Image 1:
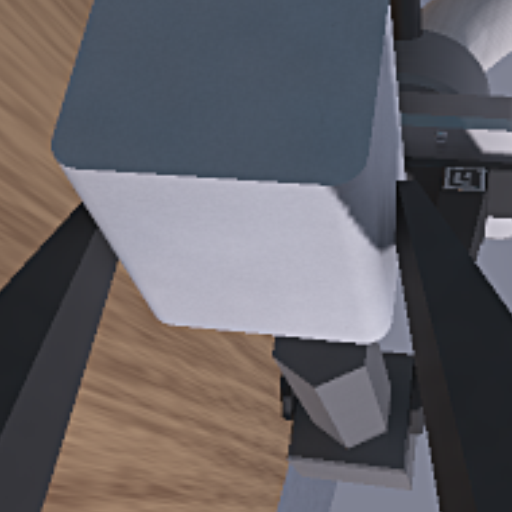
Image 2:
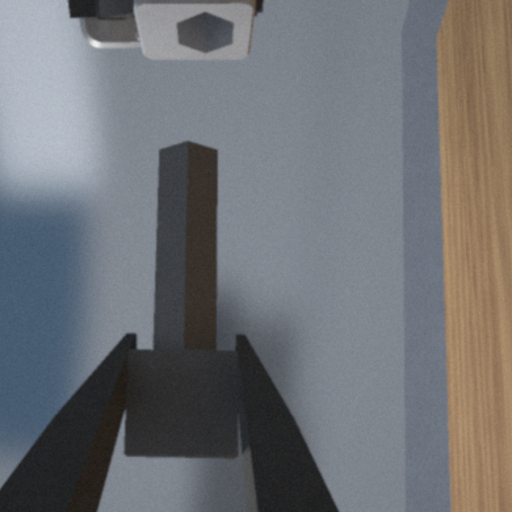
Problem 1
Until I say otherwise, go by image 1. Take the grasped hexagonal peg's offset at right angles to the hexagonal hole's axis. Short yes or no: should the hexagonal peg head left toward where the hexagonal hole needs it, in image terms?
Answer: Yes
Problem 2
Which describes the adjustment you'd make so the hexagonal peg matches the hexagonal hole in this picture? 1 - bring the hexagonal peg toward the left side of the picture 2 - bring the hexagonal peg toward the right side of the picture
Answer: 1
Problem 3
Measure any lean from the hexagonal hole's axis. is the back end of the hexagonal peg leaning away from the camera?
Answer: yes
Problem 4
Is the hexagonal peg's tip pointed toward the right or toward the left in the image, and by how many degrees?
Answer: Toward the left, 2°
